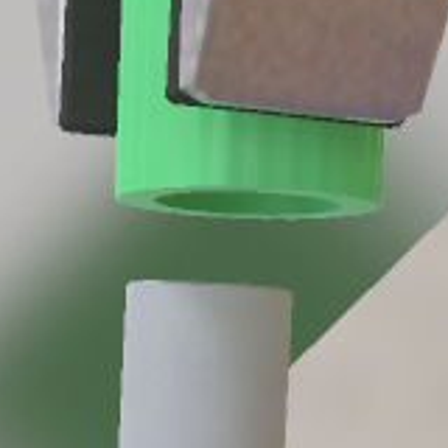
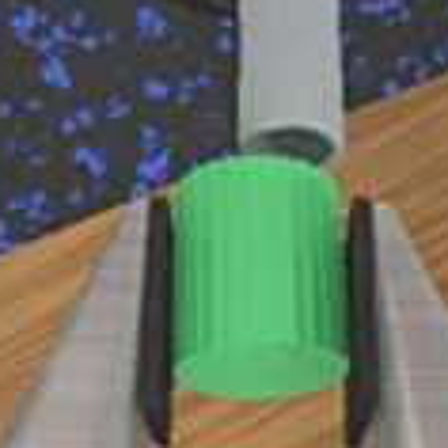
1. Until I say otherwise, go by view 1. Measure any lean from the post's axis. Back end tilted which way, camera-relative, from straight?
Away from the camera.
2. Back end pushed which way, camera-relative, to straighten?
Toward the camera.
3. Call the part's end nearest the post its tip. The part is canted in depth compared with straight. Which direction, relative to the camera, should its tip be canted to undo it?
Away from the camera
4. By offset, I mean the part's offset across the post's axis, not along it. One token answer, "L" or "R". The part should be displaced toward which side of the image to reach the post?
L
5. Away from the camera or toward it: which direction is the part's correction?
Away from the camera.
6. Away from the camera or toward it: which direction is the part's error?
Toward the camera.
